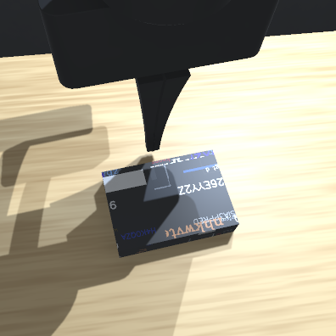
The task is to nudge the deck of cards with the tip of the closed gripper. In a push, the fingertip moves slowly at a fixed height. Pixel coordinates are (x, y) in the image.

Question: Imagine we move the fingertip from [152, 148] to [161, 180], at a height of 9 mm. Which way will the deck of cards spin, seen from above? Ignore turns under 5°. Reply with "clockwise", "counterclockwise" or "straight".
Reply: straight
